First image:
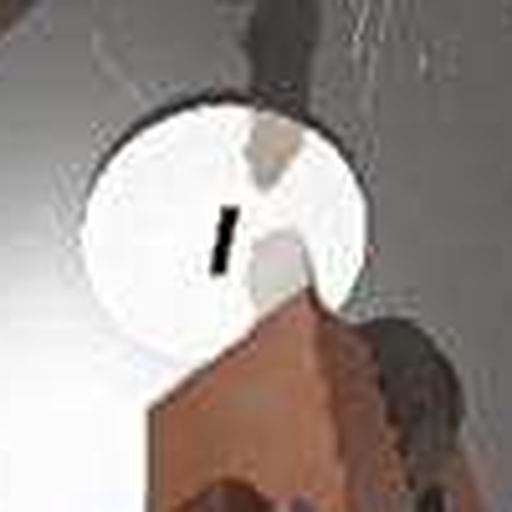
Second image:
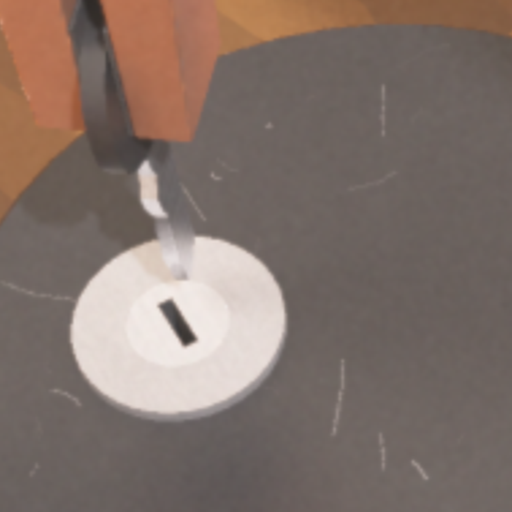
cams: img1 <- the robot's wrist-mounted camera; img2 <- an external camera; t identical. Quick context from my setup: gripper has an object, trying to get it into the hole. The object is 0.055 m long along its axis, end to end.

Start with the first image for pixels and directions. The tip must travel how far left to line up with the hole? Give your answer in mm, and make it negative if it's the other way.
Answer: 4.1

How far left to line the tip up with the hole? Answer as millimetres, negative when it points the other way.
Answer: 4.1

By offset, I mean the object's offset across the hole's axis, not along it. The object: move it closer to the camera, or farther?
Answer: Farther

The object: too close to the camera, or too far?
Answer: Too close

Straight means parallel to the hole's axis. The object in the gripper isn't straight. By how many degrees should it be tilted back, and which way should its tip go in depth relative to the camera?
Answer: 3°, tip toward the camera

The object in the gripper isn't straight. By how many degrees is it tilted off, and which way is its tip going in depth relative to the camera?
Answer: 3°, tip away from the camera

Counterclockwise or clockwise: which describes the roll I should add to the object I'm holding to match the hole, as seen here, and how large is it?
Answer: Counterclockwise, 40°.
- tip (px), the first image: [264, 245]
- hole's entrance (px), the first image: [223, 241]
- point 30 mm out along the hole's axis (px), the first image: [245, 384]
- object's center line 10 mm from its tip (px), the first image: [273, 285]
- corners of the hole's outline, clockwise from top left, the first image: [220, 202], [243, 205], [227, 279], [205, 276]
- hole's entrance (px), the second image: [177, 322]
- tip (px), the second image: [183, 272]
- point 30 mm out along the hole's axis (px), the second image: [145, 189]
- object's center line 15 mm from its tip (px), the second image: [164, 203]
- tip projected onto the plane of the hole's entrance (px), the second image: [189, 298]
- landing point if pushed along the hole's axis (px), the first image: [259, 221]

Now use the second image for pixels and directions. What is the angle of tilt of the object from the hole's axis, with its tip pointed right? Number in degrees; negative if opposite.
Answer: 1

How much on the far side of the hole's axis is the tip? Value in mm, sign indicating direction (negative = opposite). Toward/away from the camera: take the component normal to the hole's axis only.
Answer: 3.6
